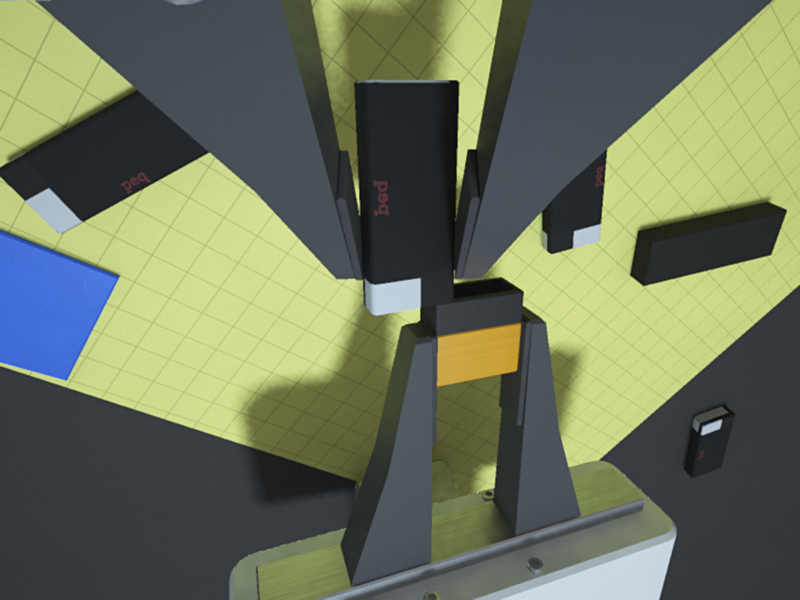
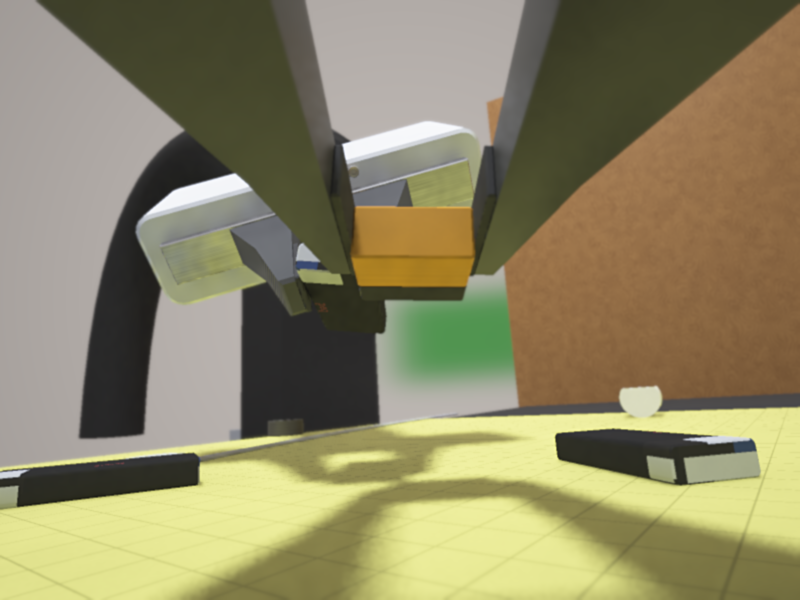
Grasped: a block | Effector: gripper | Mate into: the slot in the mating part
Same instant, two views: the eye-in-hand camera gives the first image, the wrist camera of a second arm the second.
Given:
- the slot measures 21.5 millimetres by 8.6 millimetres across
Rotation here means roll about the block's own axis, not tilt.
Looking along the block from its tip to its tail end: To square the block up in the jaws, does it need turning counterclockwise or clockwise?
counterclockwise
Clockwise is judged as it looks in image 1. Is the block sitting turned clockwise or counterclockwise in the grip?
counterclockwise
